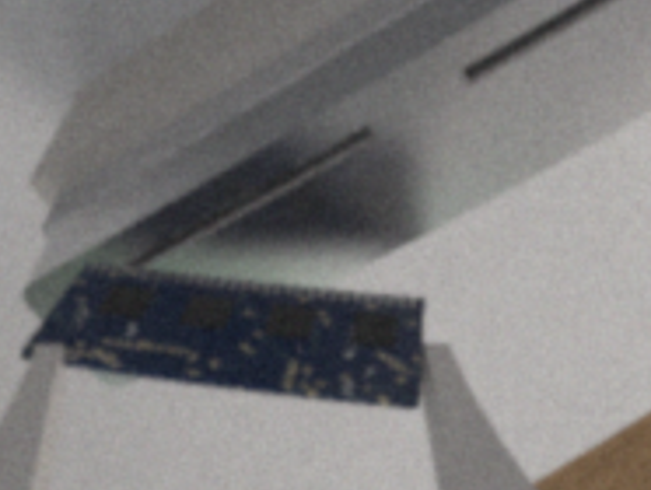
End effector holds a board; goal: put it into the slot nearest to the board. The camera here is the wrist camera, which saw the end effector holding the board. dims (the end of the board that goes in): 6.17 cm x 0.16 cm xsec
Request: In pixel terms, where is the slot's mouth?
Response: [222, 216]

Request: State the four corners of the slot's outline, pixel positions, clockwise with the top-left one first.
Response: [93, 282], [363, 130], [369, 139], [99, 289]

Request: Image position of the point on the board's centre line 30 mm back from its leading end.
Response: [219, 366]

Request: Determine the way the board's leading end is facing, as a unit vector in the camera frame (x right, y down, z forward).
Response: [0.19, -0.27, 0.95]

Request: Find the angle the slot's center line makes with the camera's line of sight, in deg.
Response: 34 degrees

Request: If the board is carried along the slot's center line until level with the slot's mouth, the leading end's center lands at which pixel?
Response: [255, 270]

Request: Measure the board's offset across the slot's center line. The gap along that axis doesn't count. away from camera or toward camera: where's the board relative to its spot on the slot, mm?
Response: away from camera, 10 mm

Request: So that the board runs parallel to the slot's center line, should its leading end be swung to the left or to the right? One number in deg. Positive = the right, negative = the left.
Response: -5

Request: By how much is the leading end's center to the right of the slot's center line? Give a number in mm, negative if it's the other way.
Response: 8

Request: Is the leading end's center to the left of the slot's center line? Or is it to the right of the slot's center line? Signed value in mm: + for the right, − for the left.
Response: 8

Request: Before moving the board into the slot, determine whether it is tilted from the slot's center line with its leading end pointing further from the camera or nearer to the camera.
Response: further

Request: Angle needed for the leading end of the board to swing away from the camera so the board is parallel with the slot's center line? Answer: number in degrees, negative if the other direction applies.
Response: -10

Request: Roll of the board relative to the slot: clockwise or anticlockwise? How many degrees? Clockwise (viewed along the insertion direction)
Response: clockwise, 37 degrees

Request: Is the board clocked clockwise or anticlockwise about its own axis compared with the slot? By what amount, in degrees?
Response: clockwise, 37 degrees
